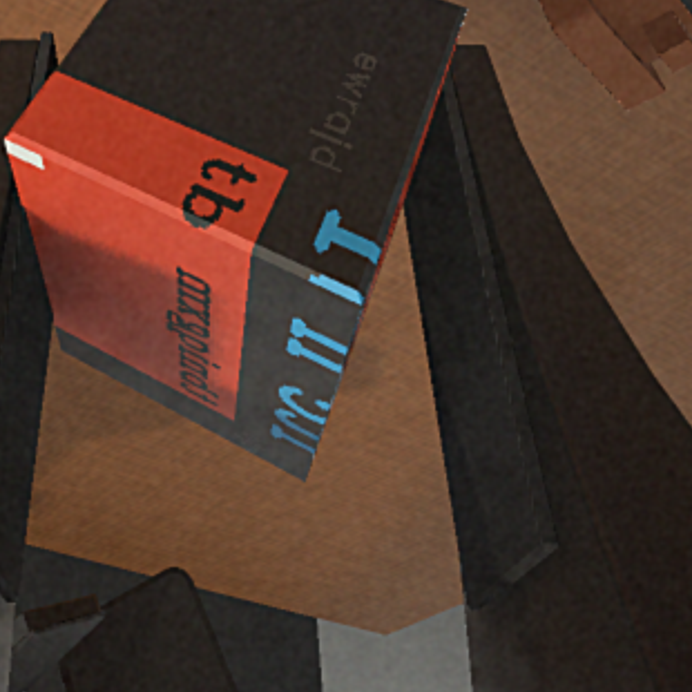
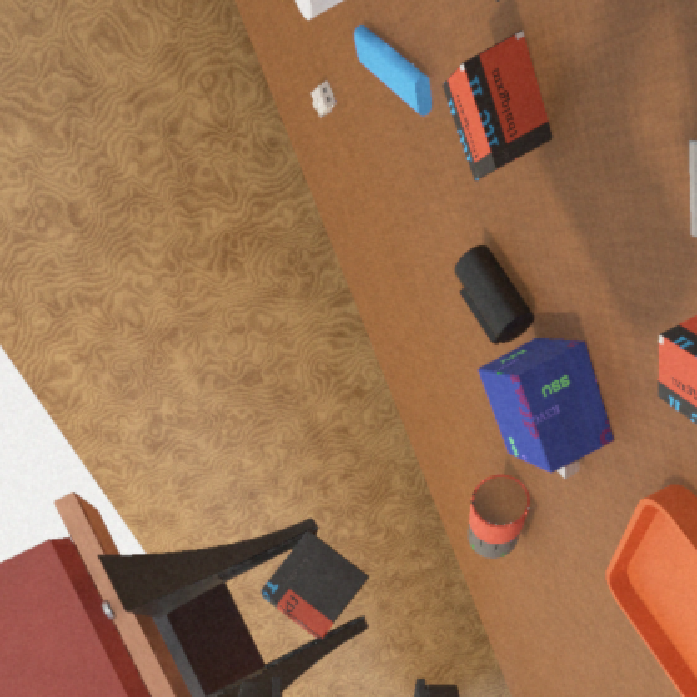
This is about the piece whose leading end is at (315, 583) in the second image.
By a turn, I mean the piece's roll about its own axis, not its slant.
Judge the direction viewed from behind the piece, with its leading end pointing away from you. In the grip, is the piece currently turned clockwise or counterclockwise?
clockwise

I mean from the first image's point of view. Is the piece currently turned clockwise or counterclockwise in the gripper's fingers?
clockwise
